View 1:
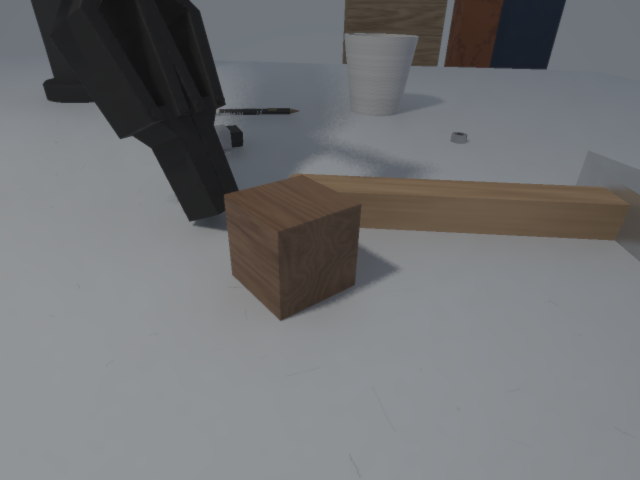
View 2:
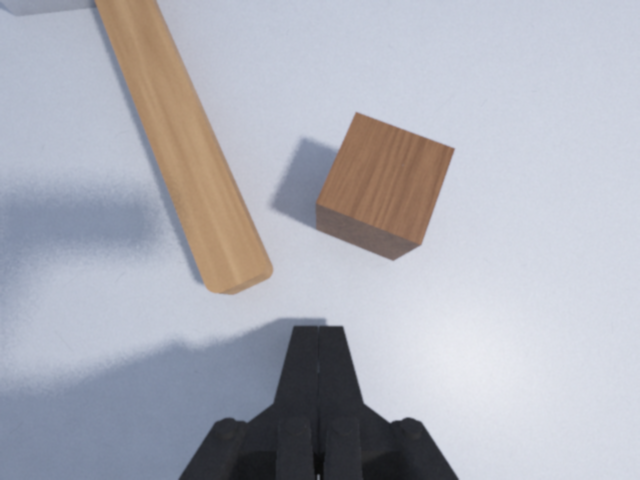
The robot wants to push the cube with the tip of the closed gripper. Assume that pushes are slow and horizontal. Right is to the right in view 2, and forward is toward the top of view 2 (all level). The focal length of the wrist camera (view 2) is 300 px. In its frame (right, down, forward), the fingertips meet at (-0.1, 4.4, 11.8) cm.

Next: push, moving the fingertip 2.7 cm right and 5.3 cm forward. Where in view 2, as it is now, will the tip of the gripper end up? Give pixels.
(381, 223)

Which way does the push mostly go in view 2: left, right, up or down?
up

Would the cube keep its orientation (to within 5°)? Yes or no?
No
